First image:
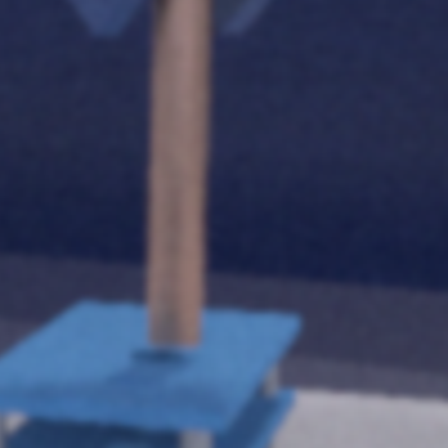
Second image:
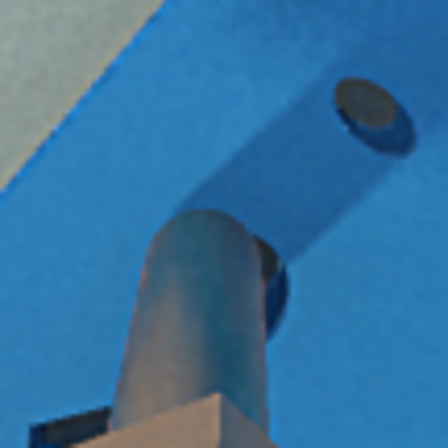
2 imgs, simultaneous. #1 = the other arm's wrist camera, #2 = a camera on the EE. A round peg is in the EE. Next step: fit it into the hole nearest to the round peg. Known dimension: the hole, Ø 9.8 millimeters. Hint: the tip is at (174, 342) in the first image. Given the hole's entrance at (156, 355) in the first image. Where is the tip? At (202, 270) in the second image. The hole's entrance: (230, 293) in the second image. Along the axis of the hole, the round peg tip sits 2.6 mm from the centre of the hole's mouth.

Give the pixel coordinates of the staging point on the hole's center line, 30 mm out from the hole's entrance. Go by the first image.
(161, 186)
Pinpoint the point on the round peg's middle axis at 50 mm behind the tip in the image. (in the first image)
(182, 49)
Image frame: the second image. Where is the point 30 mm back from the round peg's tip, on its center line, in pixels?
(192, 397)
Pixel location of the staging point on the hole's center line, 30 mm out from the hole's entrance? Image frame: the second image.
(231, 406)
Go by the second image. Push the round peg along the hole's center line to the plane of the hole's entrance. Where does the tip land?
(203, 263)
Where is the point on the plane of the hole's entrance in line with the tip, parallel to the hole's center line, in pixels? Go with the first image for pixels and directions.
(173, 357)
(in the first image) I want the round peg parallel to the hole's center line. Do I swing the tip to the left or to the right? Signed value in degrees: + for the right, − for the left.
-1
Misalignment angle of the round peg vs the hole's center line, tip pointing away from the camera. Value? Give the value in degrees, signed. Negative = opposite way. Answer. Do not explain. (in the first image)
-2
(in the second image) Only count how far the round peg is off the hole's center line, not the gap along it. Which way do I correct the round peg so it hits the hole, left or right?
right
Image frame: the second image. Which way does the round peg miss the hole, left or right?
left
